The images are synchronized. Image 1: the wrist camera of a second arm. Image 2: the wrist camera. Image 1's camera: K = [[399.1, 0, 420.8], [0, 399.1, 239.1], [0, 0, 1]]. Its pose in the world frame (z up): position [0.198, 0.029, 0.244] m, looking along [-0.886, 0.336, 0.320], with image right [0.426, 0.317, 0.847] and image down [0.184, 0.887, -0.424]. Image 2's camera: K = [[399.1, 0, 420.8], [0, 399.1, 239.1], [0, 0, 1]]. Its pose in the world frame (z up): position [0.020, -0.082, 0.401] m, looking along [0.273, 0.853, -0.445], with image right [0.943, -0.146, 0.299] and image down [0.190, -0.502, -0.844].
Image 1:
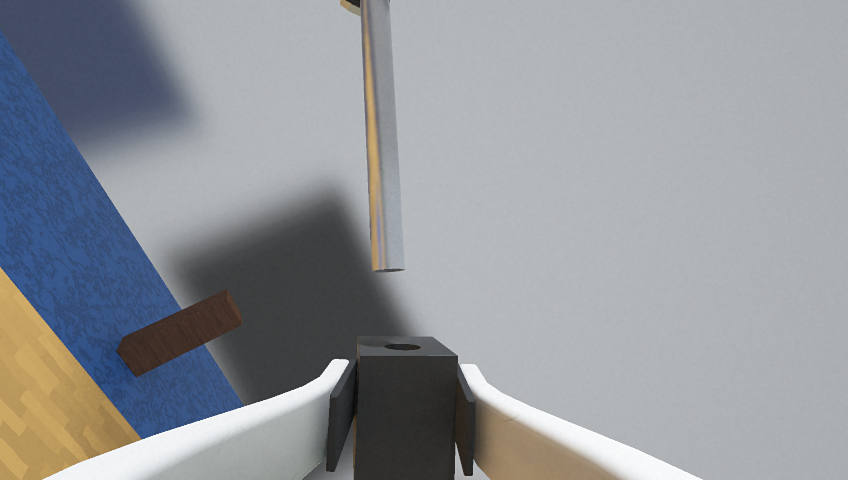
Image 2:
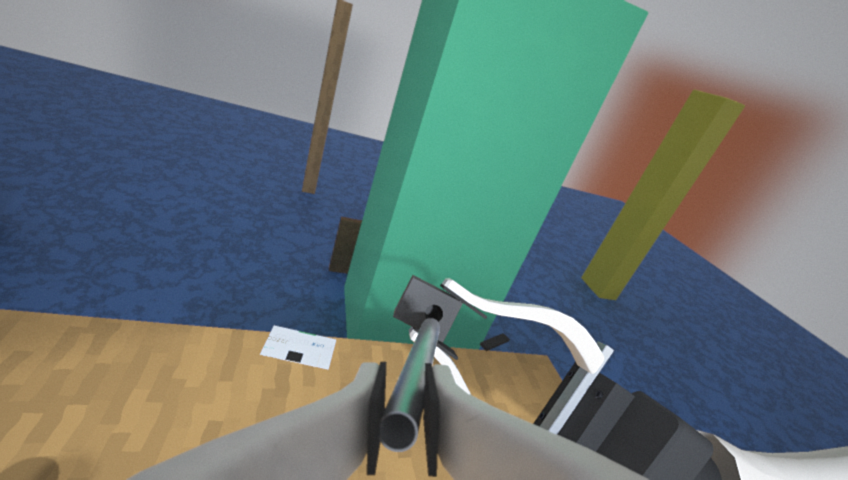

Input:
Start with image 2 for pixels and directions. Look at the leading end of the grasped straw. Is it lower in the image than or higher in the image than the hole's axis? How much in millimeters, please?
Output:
lower, 3.9 mm
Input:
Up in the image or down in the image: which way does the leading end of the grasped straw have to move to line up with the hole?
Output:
up
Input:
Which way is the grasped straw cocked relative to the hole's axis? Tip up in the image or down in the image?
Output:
up
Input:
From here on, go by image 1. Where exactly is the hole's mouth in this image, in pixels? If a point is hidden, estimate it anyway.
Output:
(402, 346)
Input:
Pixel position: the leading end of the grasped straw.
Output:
(388, 270)
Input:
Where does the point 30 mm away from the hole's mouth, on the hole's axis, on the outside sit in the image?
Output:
(406, 243)
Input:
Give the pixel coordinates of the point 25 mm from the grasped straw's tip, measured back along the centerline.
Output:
(384, 189)
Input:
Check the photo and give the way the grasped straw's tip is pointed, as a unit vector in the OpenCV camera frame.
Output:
[0.06, 0.98, -0.17]
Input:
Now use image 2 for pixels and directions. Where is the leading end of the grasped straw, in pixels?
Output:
(430, 327)
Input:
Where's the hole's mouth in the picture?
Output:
(434, 313)
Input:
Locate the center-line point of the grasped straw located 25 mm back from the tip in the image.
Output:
(426, 339)
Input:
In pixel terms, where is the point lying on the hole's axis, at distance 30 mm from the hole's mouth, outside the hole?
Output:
(437, 322)
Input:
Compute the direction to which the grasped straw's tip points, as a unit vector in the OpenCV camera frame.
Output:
[0.09, 0.00, 1.00]
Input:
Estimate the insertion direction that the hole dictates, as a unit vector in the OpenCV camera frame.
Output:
[-0.03, 0.03, 1.00]
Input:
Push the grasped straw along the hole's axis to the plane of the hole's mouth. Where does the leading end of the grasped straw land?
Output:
(428, 320)
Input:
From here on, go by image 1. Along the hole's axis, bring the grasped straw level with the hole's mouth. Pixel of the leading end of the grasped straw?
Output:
(385, 346)
